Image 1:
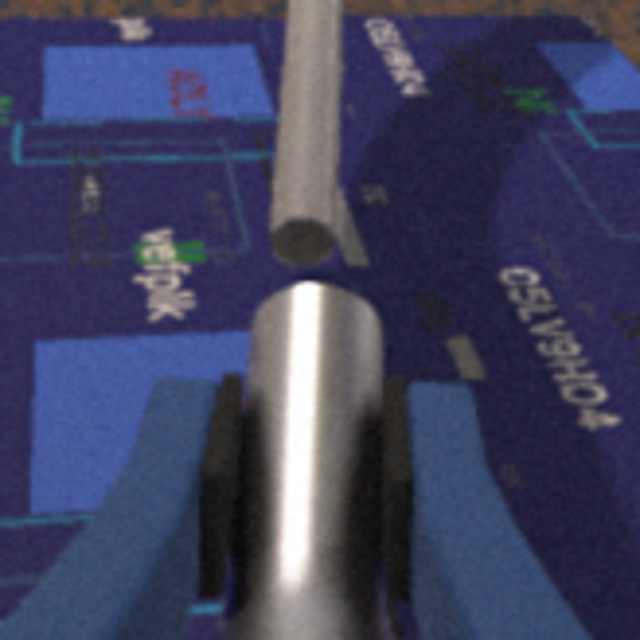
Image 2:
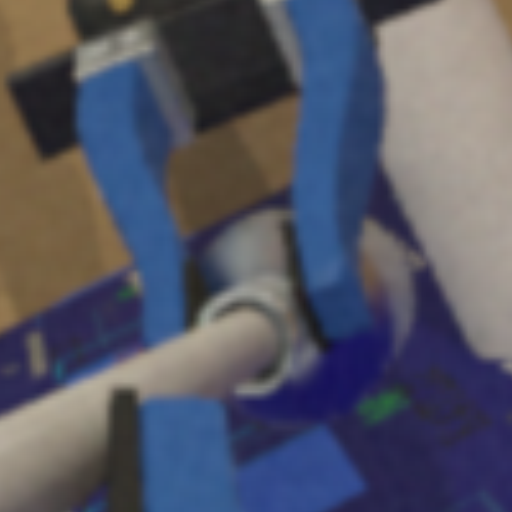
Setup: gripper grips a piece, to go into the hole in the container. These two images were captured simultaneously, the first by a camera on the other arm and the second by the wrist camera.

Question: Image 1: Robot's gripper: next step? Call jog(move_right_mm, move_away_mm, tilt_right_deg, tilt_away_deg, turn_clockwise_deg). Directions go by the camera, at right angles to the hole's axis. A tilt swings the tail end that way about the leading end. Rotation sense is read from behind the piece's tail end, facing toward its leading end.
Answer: jog(2.0, 0.4, 0, 0, 0)
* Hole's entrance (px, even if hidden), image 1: (316, 331)
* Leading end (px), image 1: (302, 242)
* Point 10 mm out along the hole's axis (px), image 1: (318, 265)
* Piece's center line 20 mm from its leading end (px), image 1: (308, 131)
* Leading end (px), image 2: (247, 341)
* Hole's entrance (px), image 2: (246, 342)
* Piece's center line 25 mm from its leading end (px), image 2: (221, 356)
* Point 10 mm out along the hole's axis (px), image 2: (237, 348)
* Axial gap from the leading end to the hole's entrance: 13 mm
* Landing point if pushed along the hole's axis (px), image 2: (258, 334)
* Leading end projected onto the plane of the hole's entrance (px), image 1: (297, 328)
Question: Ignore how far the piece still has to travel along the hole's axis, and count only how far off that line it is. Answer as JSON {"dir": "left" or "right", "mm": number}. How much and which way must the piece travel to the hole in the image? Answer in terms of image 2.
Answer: {"dir": "left", "mm": 2}
